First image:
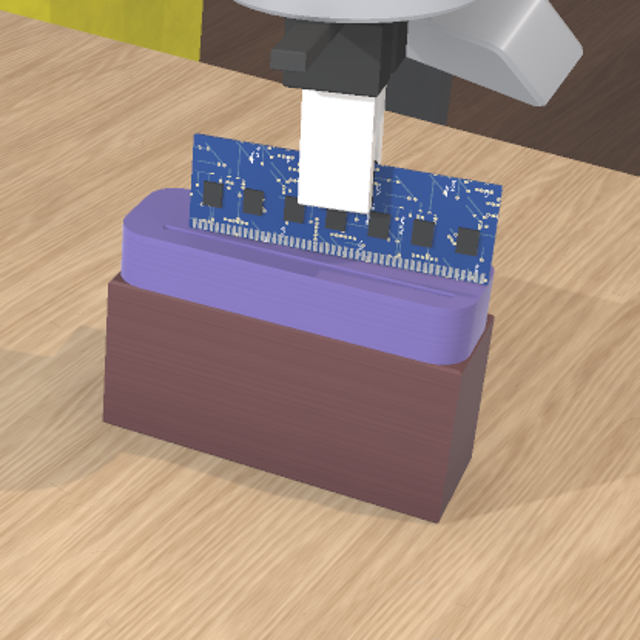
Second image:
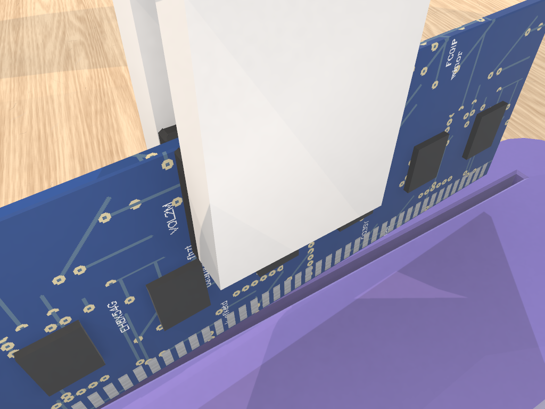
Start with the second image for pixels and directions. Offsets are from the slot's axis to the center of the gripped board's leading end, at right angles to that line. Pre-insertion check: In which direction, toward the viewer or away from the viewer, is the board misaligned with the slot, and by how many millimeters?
Toward the viewer, 6.0 mm
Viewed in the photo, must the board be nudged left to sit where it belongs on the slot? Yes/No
No
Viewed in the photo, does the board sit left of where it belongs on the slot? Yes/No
Yes
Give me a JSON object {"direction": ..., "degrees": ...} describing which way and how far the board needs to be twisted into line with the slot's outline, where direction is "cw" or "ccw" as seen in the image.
{"direction": "cw", "degrees": 4}
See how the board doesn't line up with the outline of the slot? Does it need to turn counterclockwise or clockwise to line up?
clockwise
